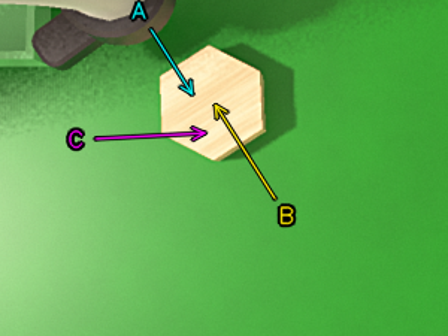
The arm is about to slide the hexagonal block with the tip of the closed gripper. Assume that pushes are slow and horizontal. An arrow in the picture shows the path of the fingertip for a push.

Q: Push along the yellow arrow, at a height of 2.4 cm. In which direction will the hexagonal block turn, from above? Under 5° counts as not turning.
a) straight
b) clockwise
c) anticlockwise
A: a

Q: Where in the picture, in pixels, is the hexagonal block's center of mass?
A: (213, 104)

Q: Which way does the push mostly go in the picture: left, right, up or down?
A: up
